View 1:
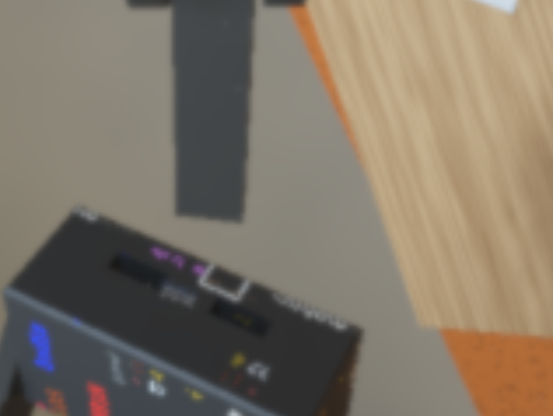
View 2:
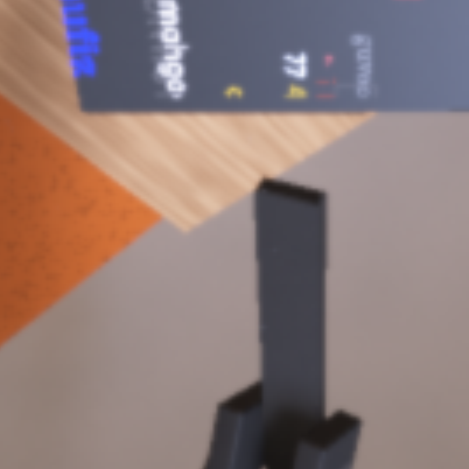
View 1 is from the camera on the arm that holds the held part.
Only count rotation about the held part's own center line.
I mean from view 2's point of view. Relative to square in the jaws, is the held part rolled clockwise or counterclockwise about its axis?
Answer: Counterclockwise
